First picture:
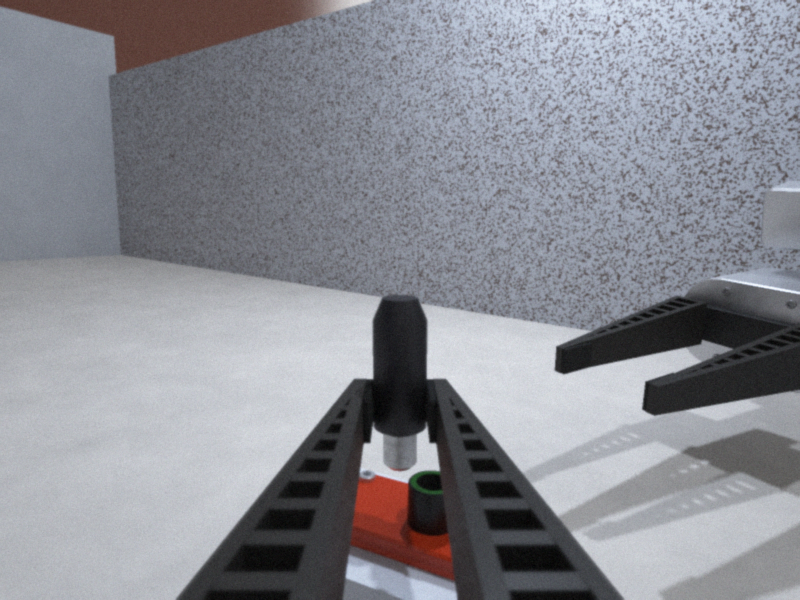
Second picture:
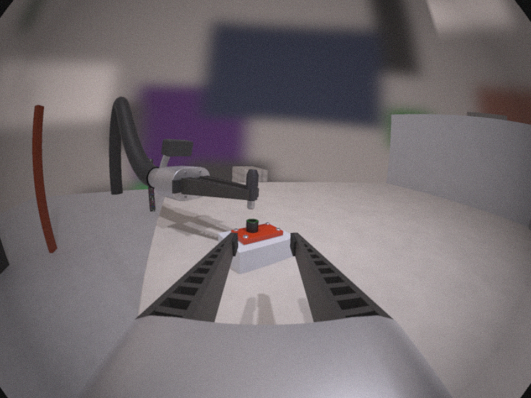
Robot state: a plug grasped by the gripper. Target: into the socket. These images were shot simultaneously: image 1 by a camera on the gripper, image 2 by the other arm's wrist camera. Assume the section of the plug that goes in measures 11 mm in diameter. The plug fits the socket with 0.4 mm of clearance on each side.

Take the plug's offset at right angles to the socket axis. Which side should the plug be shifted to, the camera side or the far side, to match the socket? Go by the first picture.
The far side, 11.4 mm.
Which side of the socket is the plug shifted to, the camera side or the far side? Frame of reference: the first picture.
The camera side, 11.4 mm.
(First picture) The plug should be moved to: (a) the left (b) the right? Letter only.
b
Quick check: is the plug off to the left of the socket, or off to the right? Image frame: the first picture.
It's off to the left.
